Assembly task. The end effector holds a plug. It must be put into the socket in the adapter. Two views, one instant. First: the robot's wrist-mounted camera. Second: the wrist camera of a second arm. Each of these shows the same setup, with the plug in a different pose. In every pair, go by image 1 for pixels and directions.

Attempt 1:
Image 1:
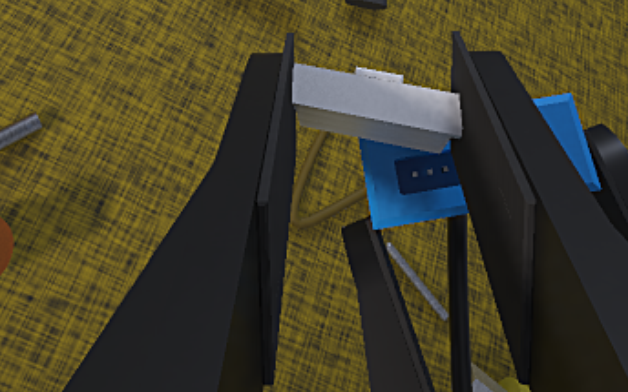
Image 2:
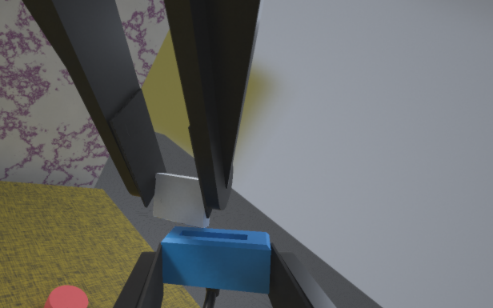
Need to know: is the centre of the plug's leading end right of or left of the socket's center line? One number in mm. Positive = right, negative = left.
-15.3

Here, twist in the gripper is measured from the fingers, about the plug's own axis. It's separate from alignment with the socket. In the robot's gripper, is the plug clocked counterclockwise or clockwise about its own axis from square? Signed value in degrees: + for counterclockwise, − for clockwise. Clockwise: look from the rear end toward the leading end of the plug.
-11.3

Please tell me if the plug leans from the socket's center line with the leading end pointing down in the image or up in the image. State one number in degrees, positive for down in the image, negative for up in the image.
5.5

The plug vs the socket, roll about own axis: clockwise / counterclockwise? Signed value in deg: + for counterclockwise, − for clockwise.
-19.6

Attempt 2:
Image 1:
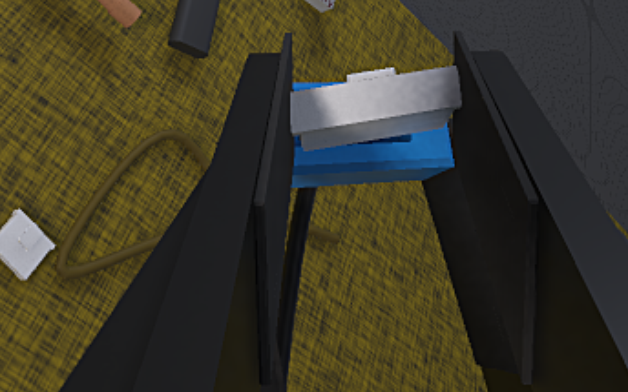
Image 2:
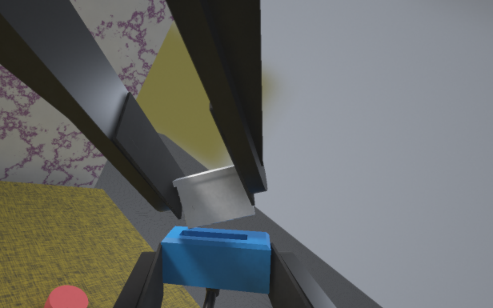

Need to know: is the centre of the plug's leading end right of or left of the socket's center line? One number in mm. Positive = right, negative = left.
2.9

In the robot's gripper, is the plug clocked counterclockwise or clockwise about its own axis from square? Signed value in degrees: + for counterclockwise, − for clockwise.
8.5

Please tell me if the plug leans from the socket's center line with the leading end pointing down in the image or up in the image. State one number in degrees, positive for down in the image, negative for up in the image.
-1.4

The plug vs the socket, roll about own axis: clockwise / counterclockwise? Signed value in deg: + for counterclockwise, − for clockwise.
3.9

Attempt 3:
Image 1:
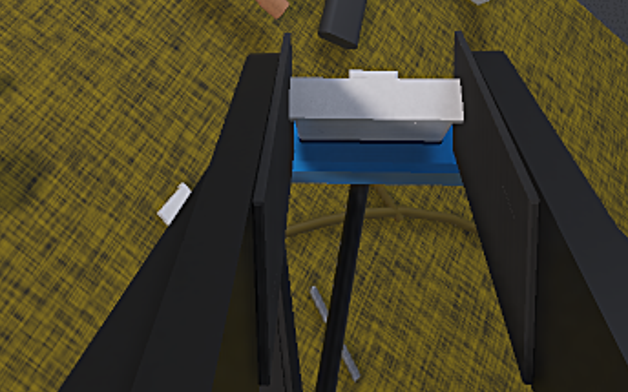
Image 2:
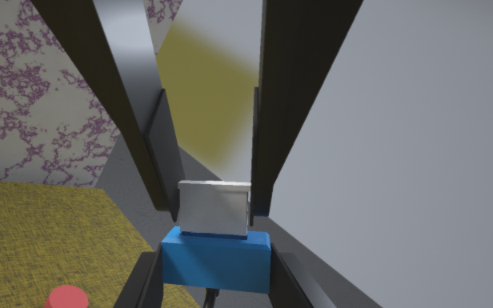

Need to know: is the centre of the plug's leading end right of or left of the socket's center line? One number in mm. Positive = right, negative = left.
0.0

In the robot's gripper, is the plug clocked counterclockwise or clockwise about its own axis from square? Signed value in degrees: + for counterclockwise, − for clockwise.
-1.3

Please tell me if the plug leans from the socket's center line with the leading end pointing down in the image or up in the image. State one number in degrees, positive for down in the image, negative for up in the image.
0.1

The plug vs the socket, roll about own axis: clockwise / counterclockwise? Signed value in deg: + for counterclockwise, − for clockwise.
0.0

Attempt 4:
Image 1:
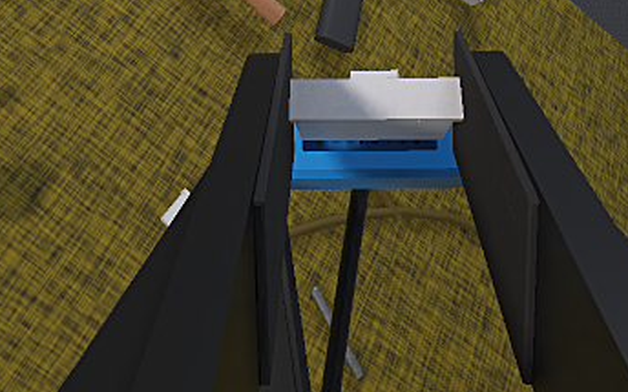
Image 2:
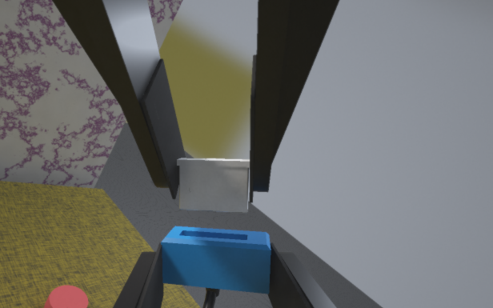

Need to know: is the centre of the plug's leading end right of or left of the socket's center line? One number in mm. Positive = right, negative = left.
0.0

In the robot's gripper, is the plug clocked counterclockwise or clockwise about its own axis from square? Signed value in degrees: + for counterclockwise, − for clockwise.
0.0

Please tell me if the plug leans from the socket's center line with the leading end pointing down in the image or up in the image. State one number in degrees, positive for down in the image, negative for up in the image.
0.0

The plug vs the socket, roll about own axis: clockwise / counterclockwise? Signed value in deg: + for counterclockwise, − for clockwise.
0.0

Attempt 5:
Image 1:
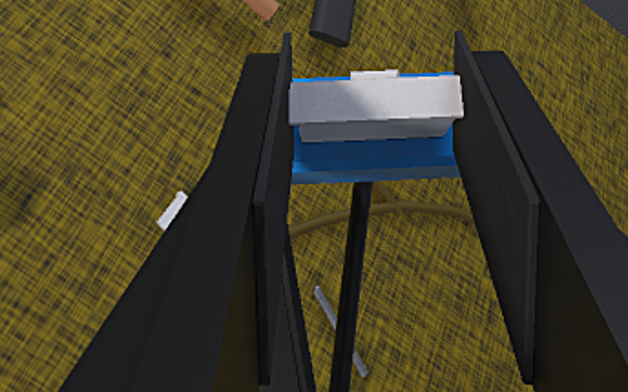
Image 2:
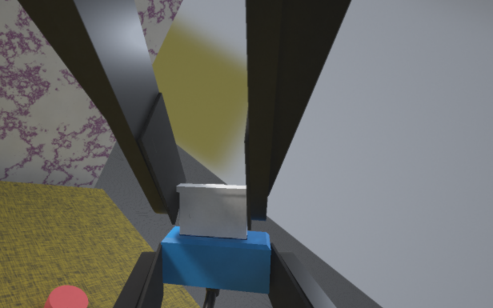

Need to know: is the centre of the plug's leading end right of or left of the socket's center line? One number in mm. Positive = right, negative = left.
0.0

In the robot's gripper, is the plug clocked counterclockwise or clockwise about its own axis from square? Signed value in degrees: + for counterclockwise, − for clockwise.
1.8

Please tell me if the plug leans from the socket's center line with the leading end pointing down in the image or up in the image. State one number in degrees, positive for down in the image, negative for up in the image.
-0.2

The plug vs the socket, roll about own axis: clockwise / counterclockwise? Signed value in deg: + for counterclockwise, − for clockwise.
0.0
